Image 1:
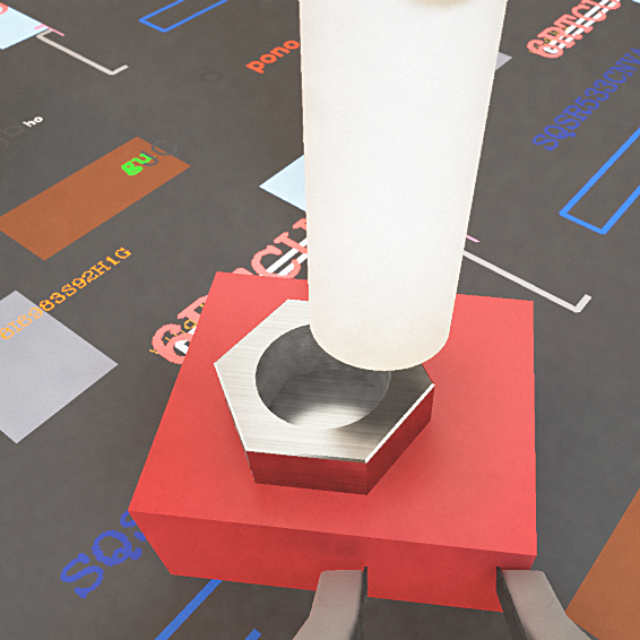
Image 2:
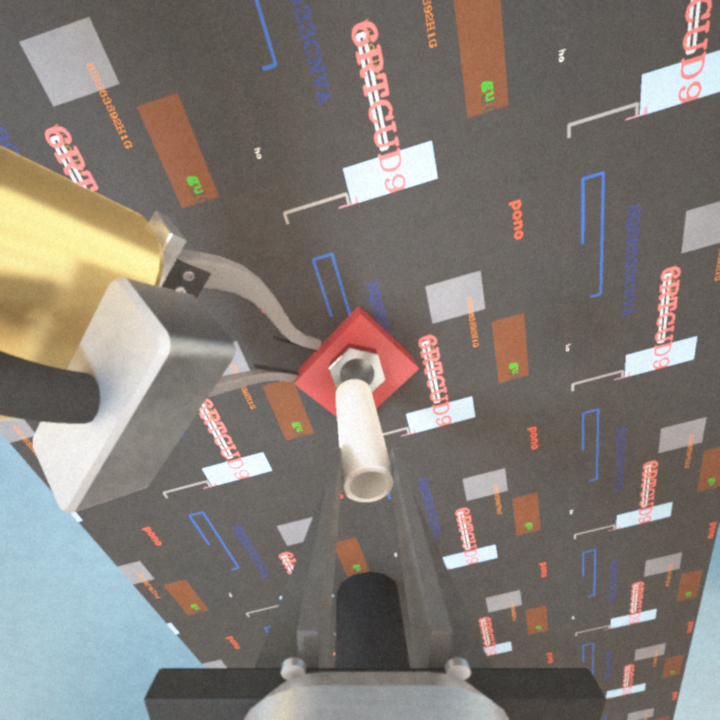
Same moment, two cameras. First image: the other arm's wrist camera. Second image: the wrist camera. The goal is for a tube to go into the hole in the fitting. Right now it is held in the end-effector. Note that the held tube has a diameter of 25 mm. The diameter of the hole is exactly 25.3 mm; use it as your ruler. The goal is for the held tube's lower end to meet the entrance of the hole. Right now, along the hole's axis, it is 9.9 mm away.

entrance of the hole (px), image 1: (323, 372)
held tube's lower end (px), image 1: (380, 320)
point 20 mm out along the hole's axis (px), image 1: (315, 296)
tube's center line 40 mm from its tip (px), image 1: (396, 94)
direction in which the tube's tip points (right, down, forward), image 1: [-0.07, 0.67, 0.74]
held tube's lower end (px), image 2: (353, 394)
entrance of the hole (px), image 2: (357, 374)
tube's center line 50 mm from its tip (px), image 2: (362, 444)
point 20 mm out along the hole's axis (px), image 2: (358, 386)
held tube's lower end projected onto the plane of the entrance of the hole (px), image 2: (353, 388)
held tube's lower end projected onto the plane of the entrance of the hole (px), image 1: (379, 356)
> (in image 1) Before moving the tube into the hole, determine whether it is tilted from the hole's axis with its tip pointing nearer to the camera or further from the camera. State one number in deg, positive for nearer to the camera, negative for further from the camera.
7
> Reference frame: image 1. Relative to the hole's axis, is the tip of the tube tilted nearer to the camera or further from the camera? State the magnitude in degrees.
nearer, 7 deg
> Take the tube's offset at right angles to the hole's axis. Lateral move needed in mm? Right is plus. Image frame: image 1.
-10.8 mm
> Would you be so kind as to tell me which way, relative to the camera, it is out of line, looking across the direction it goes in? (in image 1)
Away from the camera
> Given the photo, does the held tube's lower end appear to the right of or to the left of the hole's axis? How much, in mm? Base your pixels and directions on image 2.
left, 3.9 mm
